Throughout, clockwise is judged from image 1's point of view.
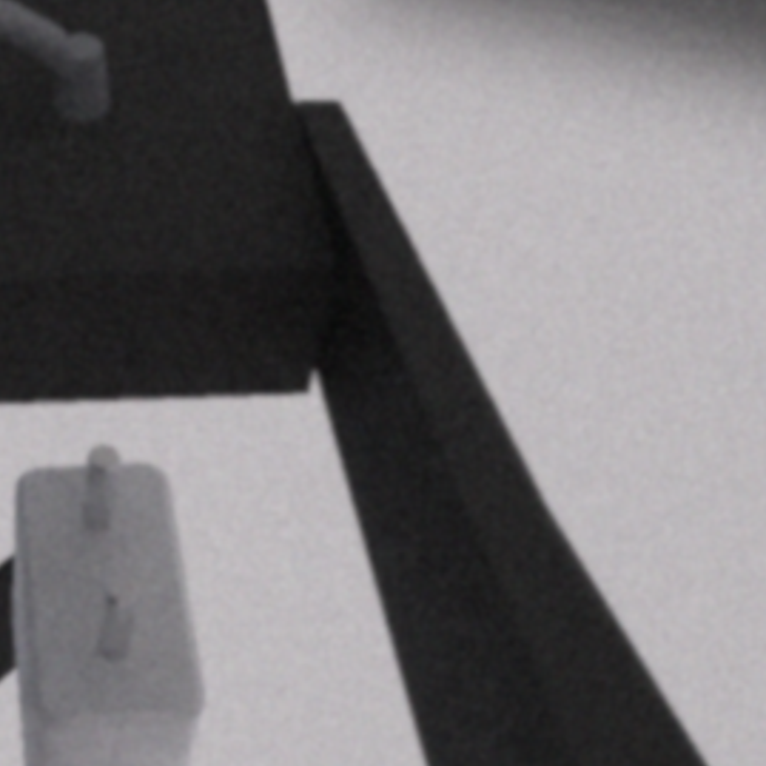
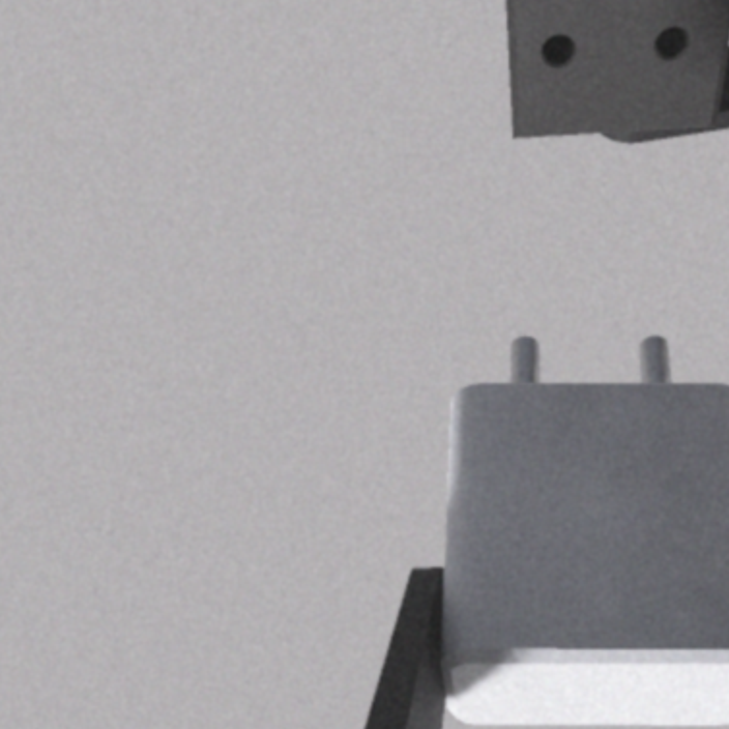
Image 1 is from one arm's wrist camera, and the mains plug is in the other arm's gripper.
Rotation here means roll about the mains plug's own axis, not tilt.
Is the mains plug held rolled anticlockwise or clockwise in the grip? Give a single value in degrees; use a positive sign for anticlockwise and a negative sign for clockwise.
3
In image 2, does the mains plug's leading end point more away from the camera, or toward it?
Away
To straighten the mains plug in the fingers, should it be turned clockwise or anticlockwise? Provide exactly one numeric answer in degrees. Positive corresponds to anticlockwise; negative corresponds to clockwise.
-3
